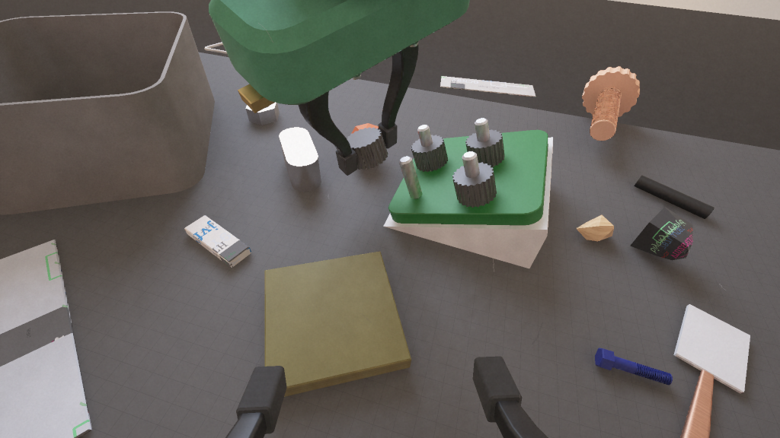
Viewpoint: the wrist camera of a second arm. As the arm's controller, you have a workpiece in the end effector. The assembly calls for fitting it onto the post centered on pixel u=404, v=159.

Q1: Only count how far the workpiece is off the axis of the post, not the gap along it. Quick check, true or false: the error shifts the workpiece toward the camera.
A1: False

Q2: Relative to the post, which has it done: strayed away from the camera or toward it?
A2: away

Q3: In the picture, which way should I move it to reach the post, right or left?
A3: right

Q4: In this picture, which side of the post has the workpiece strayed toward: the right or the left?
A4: It has strayed toward the left.

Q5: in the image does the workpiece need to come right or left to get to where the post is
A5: right

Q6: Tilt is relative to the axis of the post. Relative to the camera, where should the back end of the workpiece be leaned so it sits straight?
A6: Away from the camera

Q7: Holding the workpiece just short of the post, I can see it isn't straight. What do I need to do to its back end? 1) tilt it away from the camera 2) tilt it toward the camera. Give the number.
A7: 1

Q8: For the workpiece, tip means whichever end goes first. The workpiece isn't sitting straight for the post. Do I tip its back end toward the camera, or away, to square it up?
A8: Away
